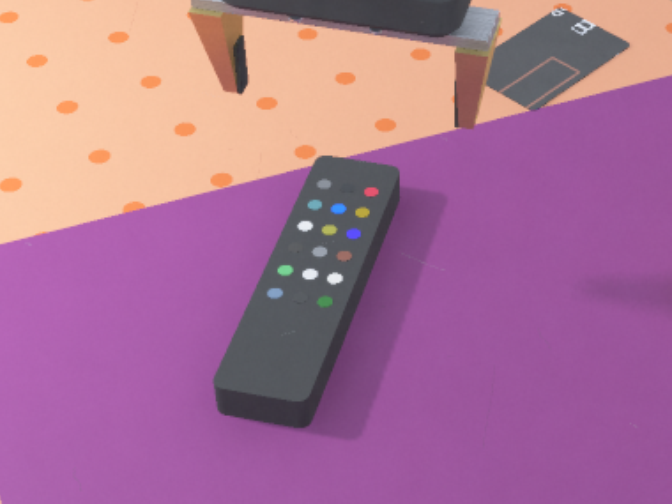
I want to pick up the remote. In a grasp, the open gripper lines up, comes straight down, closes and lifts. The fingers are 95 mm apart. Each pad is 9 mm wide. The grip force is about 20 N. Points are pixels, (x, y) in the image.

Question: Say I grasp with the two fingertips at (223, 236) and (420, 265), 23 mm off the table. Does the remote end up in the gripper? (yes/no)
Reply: no
